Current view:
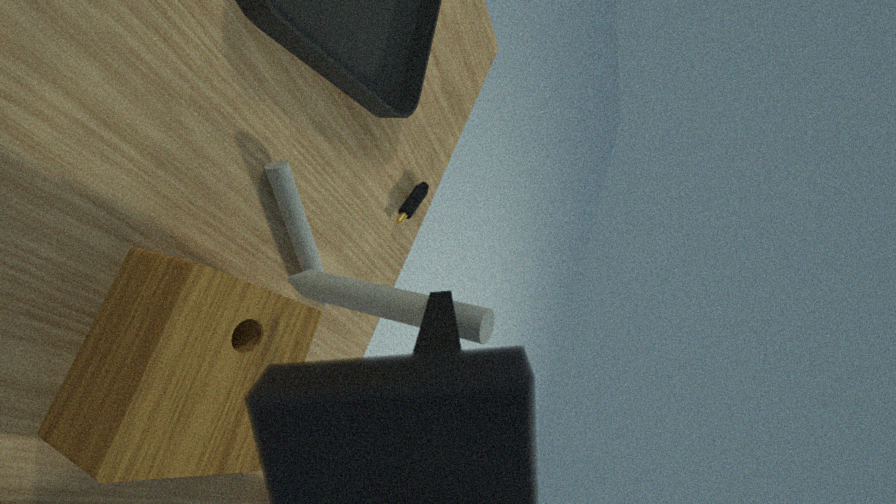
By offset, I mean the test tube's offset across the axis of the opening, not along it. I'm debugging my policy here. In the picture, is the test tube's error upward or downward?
Upward
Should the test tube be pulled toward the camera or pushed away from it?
pulled
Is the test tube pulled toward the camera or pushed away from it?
pushed
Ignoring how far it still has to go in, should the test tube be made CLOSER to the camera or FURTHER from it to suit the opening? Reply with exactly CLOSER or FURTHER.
CLOSER
